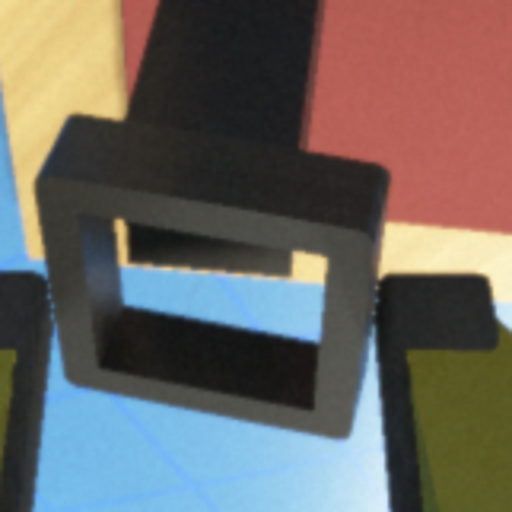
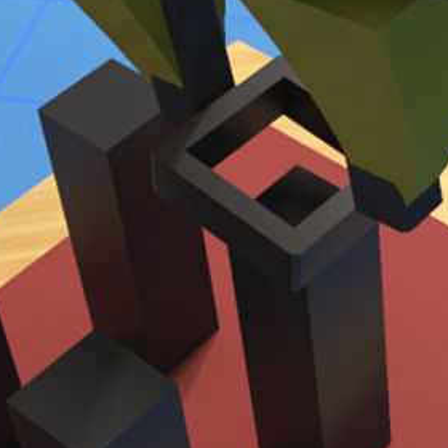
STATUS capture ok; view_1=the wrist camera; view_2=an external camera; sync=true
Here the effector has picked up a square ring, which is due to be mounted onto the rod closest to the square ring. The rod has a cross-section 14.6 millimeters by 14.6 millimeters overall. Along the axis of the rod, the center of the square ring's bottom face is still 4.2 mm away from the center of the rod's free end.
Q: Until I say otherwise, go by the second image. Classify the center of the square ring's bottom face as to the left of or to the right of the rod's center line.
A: left
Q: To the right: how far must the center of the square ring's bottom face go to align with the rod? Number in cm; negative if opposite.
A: 0.13
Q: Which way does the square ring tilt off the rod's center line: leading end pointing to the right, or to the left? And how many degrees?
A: 6° left
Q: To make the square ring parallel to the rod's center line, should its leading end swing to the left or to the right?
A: right
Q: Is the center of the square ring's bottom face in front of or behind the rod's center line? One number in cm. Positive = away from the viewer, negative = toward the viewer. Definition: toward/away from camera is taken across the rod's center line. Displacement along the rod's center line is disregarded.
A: 0.15
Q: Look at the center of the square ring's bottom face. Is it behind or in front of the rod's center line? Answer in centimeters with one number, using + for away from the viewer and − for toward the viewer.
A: 0.15
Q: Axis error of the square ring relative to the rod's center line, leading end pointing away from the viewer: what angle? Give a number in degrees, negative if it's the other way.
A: 5
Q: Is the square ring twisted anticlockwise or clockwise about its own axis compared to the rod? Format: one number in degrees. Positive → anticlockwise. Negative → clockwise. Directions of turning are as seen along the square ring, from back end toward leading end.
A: 0
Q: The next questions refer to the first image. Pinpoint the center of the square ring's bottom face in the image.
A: (226, 250)
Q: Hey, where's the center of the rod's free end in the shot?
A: (208, 212)
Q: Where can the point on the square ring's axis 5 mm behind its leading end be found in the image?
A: (210, 294)
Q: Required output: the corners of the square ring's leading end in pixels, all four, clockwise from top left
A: (64, 108), (393, 163), (366, 375), (91, 321)
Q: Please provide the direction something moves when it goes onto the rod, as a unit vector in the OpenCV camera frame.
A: [0.10, -0.79, 0.61]
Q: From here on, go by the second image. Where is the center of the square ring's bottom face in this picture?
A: (287, 187)
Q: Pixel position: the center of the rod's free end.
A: (301, 216)
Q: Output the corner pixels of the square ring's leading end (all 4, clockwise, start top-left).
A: (149, 189), (281, 90), (422, 184), (294, 295)
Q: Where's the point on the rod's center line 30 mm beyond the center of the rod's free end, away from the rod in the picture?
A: (282, 41)
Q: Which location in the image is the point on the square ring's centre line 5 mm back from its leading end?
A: (288, 161)
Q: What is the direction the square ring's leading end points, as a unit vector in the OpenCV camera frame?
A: [-0.08, 0.67, 0.74]
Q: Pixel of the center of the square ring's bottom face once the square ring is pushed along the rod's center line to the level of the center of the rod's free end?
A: (290, 209)
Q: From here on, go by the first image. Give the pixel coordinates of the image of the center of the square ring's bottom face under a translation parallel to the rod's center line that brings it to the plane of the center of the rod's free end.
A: (232, 214)
